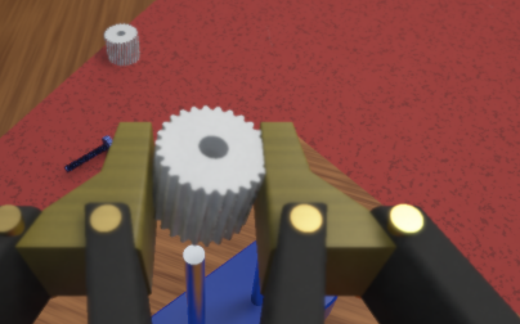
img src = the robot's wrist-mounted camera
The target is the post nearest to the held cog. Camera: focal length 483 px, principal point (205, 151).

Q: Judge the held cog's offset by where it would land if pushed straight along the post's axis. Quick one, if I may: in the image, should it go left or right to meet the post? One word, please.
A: left

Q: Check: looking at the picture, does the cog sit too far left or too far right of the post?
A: Too far right

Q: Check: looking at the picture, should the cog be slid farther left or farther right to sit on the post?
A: Farther left

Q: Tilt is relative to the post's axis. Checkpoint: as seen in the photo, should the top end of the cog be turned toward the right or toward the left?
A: left
